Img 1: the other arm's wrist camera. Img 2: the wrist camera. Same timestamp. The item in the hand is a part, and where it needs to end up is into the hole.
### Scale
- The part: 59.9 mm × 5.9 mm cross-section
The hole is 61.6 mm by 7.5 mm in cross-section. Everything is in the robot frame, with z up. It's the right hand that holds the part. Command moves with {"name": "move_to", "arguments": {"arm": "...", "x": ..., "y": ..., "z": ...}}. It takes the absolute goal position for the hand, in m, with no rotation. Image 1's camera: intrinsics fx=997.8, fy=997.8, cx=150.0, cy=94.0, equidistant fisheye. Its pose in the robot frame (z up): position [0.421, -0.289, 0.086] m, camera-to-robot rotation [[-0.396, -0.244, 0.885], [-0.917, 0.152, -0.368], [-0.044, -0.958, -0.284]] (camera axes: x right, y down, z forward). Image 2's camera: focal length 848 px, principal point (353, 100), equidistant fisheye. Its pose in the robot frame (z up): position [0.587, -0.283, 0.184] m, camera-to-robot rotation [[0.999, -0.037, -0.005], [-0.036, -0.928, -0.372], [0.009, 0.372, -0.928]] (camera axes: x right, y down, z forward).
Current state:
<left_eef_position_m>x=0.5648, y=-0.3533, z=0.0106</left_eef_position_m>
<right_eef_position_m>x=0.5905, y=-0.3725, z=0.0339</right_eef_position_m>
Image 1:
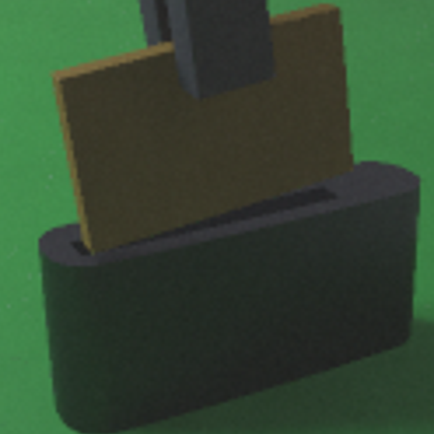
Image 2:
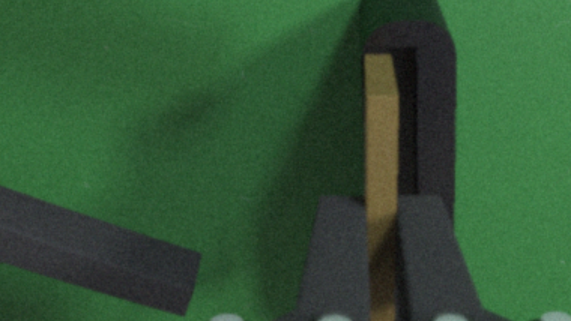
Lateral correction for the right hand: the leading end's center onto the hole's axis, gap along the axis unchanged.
{"name": "move_to", "arguments": {"arm": "right", "x": 0.5970, "y": -0.3726, "z": 0.0339}}
